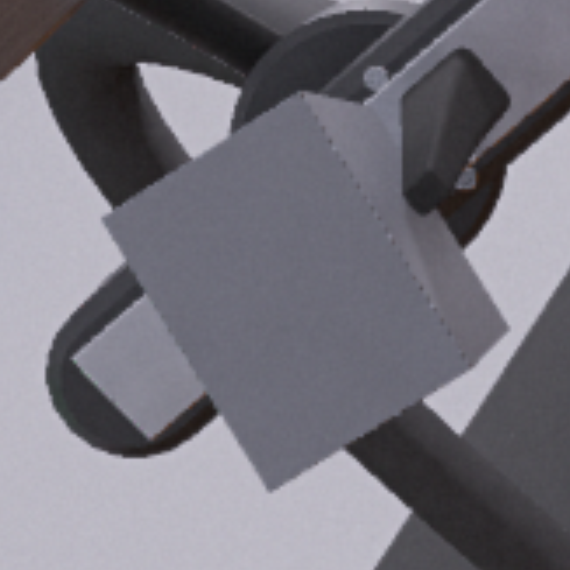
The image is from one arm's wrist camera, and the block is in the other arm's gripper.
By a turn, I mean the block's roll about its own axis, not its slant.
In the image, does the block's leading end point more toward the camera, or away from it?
Toward

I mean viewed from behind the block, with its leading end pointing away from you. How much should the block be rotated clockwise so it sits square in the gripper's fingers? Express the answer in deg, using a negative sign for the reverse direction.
9

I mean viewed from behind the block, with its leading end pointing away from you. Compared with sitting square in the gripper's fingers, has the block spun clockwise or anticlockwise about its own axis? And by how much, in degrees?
9 degrees anticlockwise
